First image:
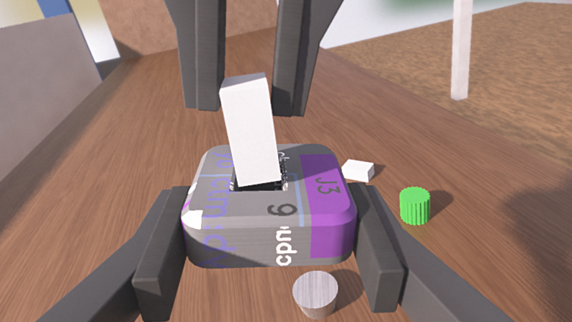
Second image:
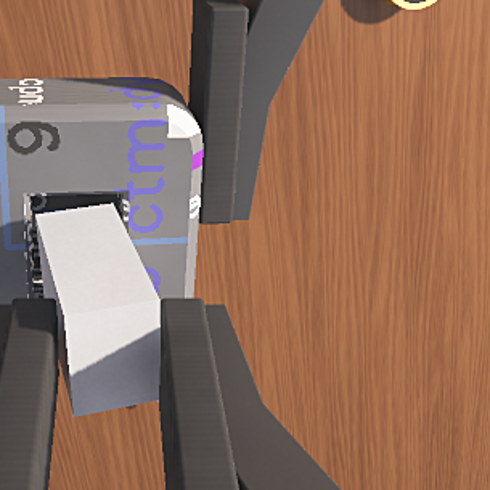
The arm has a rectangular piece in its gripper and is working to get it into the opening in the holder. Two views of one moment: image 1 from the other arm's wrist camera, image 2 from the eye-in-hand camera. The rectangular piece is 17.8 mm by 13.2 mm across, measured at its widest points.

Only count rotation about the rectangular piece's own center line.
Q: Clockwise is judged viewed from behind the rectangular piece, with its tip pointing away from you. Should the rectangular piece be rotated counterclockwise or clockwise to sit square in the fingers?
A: Clockwise
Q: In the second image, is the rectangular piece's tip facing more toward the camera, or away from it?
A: Away
